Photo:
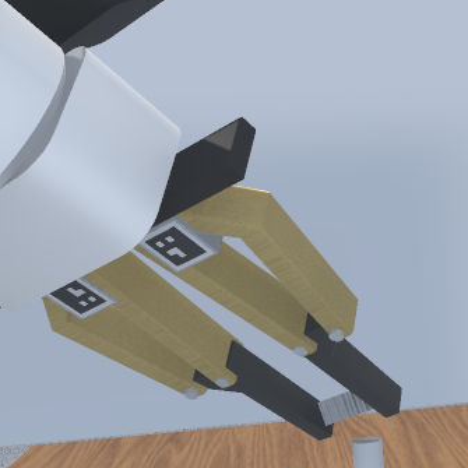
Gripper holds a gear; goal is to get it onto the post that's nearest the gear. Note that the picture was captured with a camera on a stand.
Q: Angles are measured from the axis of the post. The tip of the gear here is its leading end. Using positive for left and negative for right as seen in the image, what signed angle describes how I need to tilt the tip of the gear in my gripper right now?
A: 15.0°

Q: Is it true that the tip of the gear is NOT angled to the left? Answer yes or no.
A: yes

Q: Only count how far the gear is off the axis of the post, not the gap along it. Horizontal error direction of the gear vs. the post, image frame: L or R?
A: L

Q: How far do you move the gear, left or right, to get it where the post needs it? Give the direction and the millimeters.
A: 2 mm right

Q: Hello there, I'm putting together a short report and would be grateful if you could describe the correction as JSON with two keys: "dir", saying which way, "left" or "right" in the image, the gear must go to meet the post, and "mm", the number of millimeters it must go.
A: {"dir": "right", "mm": 2}

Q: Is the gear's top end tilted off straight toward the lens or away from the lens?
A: Away from the lens, 10.0 degrees.
